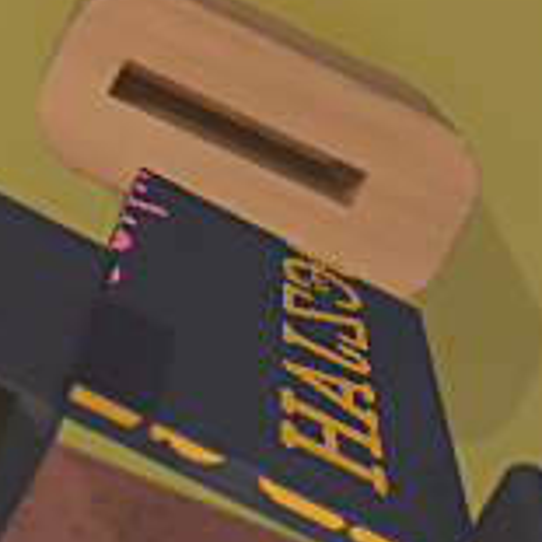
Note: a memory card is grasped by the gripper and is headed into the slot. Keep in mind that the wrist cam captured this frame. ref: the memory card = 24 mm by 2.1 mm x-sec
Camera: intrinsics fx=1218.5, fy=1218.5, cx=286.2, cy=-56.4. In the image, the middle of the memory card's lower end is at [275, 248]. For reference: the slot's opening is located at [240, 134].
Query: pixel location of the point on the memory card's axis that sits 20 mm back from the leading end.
[272, 380]
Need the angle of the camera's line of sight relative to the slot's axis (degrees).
17.7
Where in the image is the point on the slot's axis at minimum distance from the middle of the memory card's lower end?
[264, 221]
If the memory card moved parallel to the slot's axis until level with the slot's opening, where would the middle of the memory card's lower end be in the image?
[249, 157]
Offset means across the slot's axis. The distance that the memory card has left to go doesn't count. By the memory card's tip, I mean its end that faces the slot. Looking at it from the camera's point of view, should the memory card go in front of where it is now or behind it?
front
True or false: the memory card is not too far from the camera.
False
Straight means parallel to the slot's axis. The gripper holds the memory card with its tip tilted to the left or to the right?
The tip is tilted to the right.
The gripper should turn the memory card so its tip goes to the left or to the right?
So the tip goes to the left.
